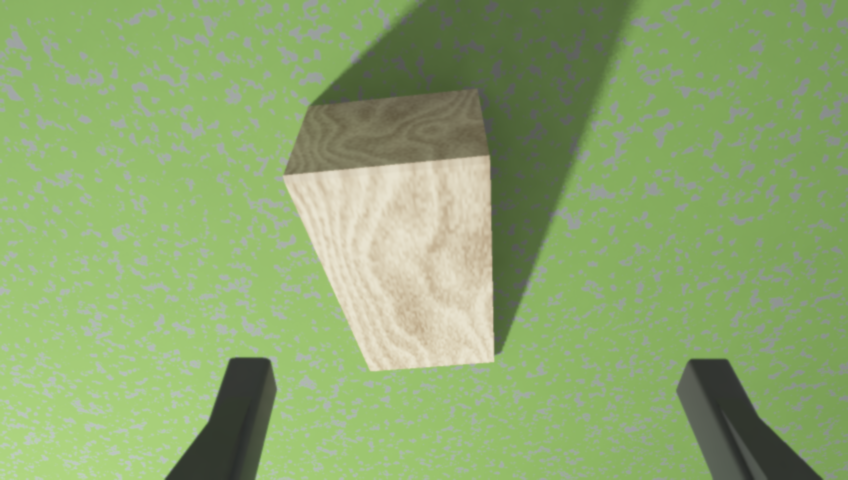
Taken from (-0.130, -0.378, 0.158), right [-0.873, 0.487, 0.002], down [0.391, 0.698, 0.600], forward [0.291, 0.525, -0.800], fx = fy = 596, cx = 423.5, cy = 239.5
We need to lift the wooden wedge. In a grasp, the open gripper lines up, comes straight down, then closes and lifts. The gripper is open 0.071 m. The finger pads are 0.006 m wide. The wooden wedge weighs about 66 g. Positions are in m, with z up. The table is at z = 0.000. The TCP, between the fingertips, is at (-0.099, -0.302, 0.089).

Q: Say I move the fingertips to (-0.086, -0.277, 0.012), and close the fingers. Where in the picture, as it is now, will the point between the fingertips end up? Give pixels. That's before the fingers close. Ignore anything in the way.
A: (457, 240)

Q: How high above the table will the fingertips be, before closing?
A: 0.012 m

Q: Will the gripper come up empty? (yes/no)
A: yes
